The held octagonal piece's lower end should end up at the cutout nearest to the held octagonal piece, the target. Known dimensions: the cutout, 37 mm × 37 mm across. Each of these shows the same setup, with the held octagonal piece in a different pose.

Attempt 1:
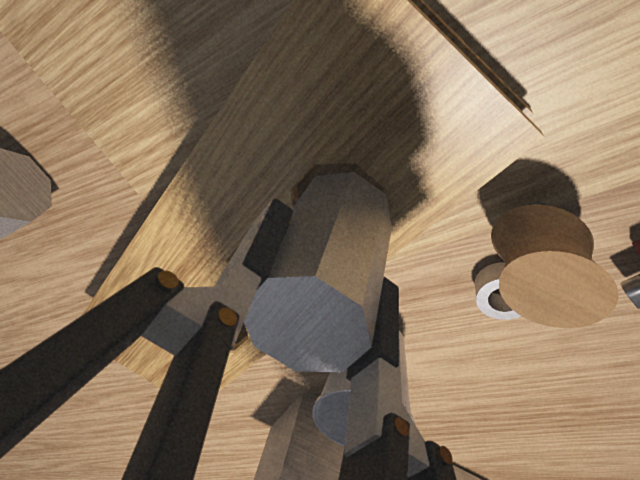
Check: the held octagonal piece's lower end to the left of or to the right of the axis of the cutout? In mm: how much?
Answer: right, 2.9 mm
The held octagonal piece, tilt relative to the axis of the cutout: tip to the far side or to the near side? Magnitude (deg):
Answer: far side, 1.2°
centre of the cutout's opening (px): (338, 207)
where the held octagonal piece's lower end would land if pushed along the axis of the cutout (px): (345, 210)
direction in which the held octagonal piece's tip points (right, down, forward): [0.22, -0.55, 0.81]
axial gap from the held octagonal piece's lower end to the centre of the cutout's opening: 3.9 mm

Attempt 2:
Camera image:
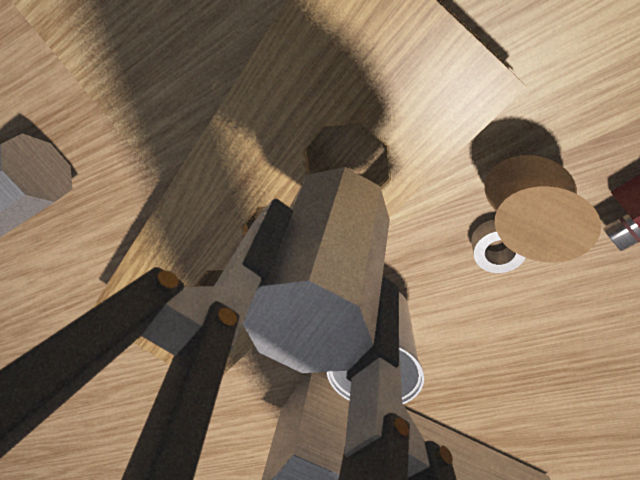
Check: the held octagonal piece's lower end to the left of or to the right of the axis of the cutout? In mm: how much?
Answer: right, 2.5 mm
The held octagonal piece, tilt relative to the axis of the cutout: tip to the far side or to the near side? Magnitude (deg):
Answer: near side, 4.3°
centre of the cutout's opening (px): (346, 166)
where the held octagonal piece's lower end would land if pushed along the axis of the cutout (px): (348, 178)
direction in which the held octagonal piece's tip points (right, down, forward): [0.19, -0.59, 0.78]
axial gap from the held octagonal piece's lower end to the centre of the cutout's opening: 30.7 mm

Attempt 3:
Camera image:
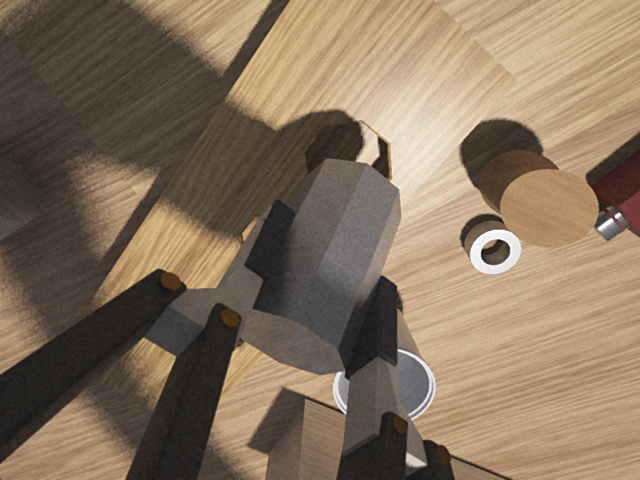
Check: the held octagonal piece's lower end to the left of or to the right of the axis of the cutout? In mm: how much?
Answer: right, 1.3 mm
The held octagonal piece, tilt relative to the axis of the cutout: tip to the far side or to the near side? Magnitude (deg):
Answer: near side, 27.0°
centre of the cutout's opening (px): (347, 166)
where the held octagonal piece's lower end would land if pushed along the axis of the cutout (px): (351, 171)
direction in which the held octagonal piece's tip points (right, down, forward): [0.36, -0.76, 0.54]
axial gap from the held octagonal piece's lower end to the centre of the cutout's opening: 33.9 mm

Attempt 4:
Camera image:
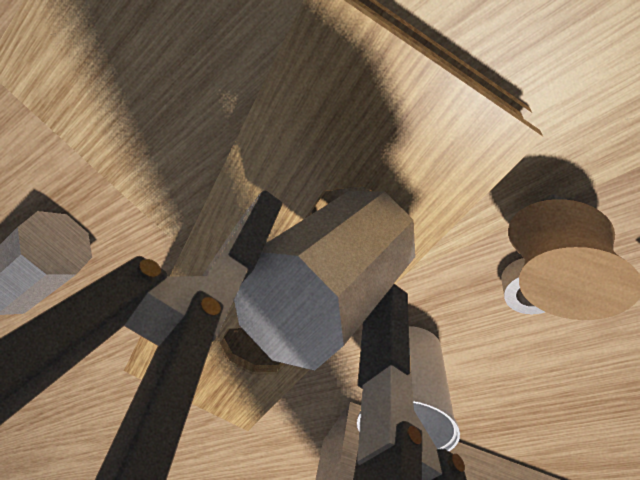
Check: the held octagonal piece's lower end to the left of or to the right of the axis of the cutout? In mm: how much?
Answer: right, 7.2 mm
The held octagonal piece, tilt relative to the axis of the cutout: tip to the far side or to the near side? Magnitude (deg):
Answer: far side, 10.1°
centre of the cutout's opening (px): (353, 227)
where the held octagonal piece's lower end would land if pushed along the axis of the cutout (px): (372, 224)
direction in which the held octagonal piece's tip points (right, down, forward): [0.48, -0.35, 0.80]
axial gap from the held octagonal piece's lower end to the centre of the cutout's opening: 7.6 mm

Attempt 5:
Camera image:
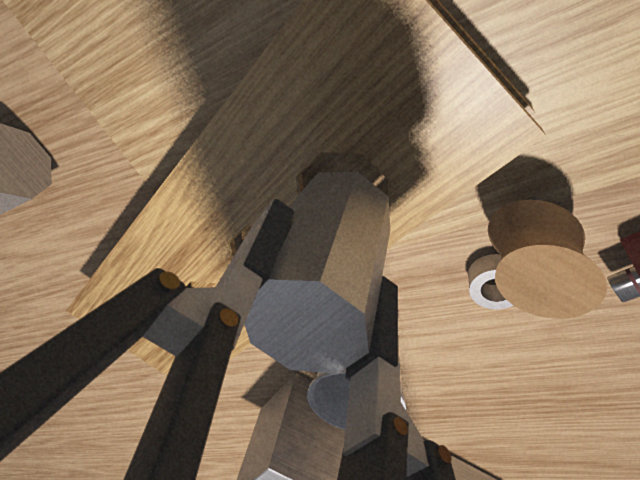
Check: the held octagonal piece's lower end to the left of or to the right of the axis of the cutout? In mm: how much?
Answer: right, 2.3 mm
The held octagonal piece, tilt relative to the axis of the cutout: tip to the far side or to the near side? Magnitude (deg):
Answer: far side, 0.8°
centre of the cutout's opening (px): (342, 195)
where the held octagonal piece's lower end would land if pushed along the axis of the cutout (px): (347, 199)
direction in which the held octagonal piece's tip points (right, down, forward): [0.22, -0.57, 0.79]
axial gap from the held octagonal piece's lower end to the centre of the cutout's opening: 11.0 mm

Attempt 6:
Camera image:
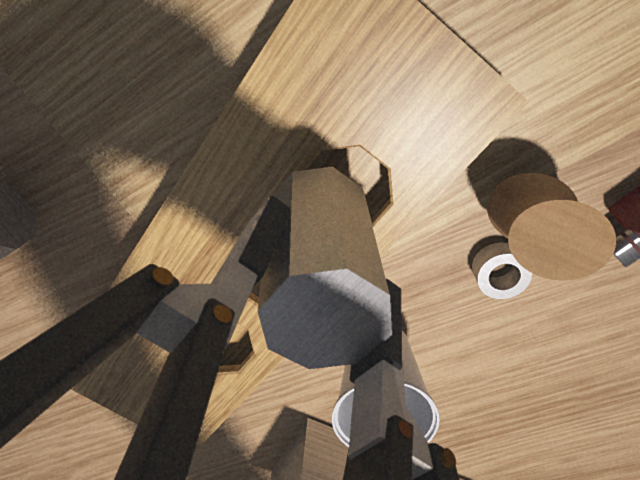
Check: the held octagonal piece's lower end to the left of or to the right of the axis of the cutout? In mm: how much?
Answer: left, 10.3 mm
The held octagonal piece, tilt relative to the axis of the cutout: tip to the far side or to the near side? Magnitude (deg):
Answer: near side, 6.5°
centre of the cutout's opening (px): (345, 192)
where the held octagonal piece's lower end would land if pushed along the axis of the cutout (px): (320, 198)
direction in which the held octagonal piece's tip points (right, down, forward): [-0.04, -0.55, 0.83]
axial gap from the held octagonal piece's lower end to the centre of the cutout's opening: 13.4 mm

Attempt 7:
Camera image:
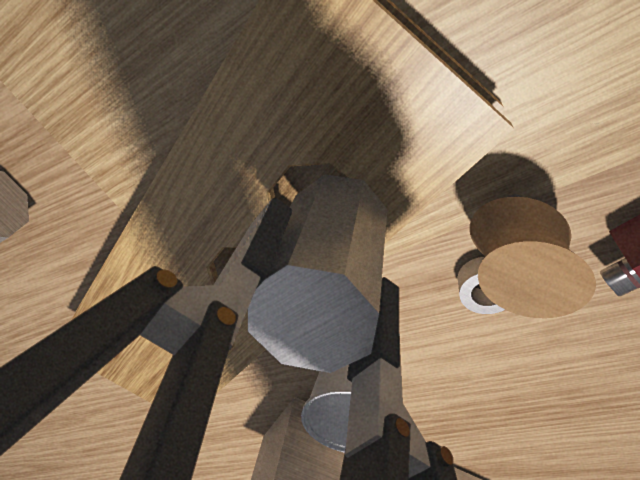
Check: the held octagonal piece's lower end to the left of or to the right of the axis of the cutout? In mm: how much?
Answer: right, 10.1 mm
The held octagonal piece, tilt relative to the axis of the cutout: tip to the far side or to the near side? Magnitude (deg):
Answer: far side, 4.4°
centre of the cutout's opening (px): (316, 208)
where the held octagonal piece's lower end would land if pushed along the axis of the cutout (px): (339, 216)
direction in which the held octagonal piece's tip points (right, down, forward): [0.16, -0.50, 0.85]
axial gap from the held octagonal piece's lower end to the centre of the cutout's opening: 1.9 mm
